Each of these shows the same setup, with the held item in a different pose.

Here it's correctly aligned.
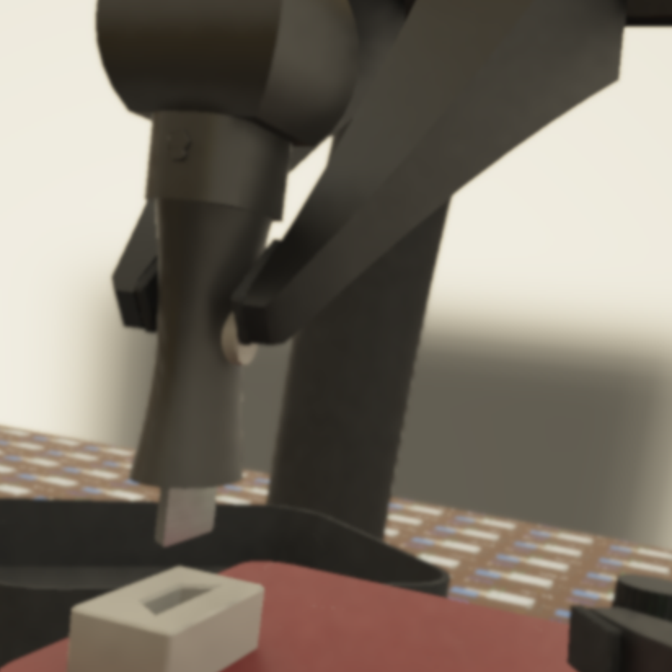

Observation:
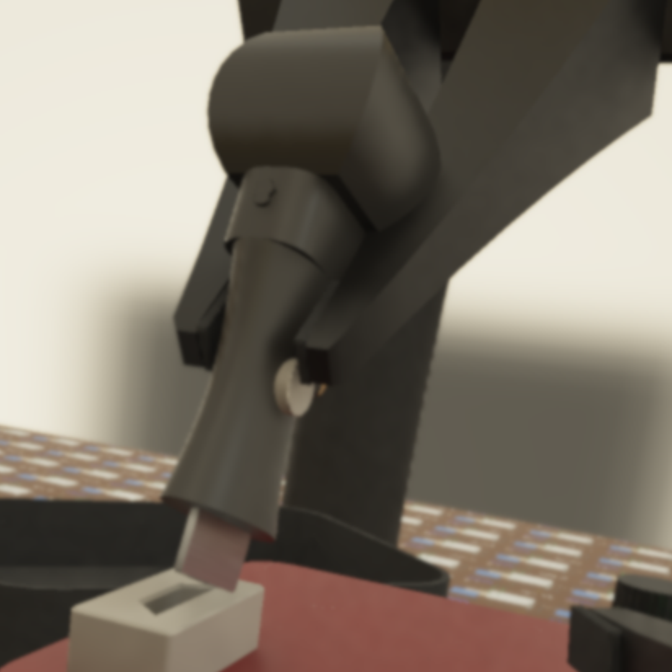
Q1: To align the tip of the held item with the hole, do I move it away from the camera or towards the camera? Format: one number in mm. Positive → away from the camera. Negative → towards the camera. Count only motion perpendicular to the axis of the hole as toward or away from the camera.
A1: 6.5
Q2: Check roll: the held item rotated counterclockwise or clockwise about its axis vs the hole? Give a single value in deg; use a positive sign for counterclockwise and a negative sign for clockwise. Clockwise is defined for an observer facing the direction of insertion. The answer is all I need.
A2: -7
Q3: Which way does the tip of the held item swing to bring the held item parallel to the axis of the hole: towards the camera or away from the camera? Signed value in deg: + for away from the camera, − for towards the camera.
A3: 18
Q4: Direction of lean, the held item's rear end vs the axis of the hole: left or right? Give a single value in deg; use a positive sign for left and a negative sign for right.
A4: -10
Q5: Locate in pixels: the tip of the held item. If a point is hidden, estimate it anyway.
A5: [201, 581]
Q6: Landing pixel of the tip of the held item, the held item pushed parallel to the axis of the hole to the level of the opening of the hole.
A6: [198, 611]
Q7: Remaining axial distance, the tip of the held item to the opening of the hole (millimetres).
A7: 4.1 mm

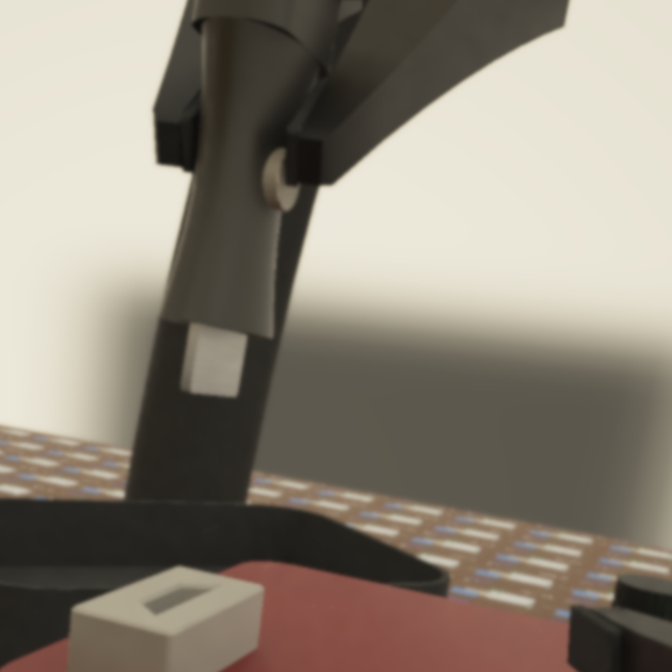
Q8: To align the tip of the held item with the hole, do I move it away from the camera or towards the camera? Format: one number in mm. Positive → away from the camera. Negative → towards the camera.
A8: 2.3
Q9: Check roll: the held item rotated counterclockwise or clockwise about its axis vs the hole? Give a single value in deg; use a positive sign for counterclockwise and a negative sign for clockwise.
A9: 0
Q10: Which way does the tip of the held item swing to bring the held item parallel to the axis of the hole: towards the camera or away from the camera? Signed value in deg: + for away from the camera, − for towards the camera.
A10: 3
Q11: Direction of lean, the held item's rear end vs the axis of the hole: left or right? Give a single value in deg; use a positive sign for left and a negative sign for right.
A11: -3
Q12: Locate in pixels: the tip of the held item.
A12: [206, 393]
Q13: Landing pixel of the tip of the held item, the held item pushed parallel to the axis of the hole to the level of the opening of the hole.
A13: [183, 601]
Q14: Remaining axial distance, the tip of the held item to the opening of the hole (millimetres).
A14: 28.2 mm

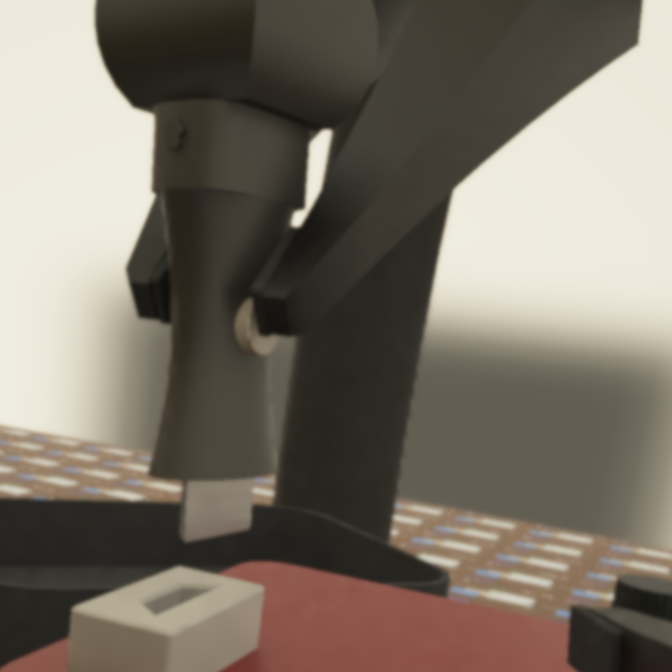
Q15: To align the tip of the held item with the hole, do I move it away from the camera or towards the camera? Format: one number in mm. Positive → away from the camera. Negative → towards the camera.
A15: 2.3
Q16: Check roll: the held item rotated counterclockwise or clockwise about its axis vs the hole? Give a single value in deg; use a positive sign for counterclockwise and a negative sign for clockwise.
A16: -11
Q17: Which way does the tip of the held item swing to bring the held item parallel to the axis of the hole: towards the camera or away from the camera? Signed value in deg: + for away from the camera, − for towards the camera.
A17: 1
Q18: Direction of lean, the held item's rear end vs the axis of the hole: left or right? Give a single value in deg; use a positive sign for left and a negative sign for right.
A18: 3
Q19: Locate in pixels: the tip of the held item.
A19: [211, 534]
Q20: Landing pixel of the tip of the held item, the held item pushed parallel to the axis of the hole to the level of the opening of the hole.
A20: [203, 603]
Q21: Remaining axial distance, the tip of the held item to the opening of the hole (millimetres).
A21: 9.6 mm
